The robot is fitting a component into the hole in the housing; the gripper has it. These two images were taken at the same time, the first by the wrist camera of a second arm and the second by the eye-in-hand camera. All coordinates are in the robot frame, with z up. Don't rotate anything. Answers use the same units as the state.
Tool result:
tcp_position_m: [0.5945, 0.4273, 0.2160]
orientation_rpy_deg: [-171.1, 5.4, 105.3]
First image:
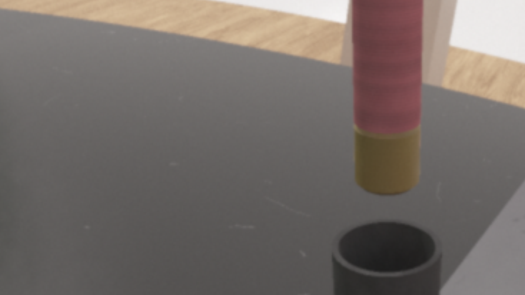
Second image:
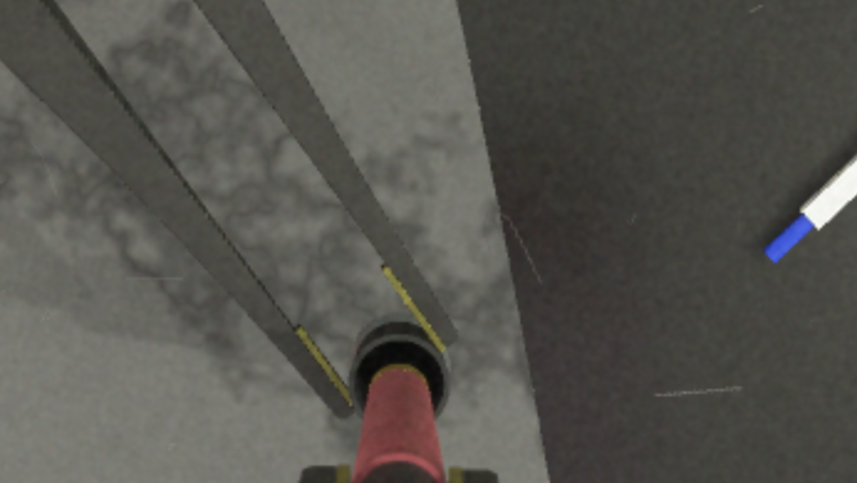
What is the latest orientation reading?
[-171.1, 5.4, 105.3]
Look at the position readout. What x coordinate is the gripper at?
0.5945
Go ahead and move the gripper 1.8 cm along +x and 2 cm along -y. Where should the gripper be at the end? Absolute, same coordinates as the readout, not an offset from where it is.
[0.6125, 0.4073, 0.2160]
